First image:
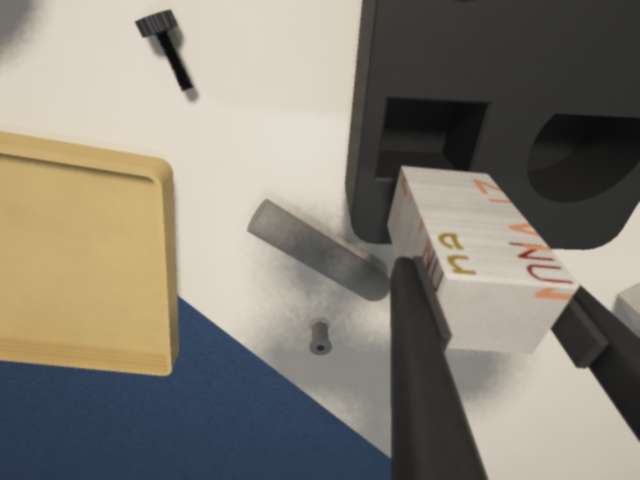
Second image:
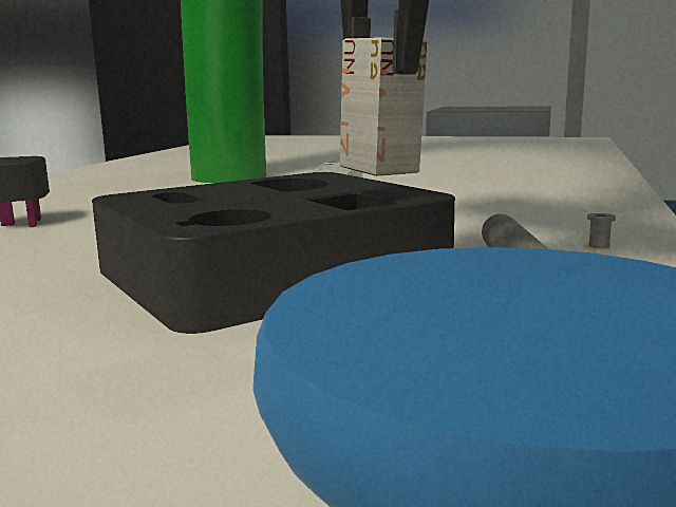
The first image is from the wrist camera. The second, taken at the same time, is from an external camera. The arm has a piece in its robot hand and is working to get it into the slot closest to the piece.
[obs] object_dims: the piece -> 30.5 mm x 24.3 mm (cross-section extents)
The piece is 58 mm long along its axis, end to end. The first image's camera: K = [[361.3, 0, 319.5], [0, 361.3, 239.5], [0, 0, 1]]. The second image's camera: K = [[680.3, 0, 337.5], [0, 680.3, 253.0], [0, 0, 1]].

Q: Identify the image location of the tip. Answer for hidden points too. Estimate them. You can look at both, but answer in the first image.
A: (434, 199)

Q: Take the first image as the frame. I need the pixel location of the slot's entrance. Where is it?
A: (430, 143)

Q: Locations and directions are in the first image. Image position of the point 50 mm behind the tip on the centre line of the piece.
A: (481, 294)

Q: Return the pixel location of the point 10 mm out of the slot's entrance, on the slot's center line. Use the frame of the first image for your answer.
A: (438, 153)

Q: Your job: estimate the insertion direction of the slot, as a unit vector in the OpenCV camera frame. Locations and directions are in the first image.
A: [-0.02, -0.56, 0.83]

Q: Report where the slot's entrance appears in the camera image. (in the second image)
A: (352, 200)

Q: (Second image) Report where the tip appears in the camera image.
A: (378, 170)

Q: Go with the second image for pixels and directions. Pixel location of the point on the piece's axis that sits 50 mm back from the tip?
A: (383, 59)

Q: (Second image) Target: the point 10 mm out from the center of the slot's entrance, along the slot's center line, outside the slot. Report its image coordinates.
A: (351, 178)

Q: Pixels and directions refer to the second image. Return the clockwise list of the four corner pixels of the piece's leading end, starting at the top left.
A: (341, 167), (381, 164), (417, 173), (376, 176)

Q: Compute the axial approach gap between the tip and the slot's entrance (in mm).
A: 12.1 mm

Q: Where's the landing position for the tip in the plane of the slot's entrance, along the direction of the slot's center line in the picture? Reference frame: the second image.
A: (378, 195)

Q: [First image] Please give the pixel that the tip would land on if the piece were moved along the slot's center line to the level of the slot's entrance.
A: (425, 185)

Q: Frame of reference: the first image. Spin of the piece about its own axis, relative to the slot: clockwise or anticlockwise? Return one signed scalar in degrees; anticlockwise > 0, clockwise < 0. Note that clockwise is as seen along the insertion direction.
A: -2

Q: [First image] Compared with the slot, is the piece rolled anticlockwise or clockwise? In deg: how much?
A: clockwise, 2°

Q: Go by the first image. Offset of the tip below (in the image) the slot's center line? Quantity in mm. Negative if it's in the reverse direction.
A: 17.0

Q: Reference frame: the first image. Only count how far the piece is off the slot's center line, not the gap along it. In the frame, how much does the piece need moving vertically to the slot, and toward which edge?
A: 17.0 mm, toward the top edge

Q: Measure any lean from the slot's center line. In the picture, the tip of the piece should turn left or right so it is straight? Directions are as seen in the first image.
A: left

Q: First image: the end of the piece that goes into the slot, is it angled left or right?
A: right

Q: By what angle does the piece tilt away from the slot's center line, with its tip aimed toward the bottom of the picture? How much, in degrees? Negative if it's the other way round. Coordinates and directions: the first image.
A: -2

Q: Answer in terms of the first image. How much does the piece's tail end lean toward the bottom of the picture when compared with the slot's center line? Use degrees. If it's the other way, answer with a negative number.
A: 2

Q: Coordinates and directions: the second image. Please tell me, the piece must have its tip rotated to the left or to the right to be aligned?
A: To the right.
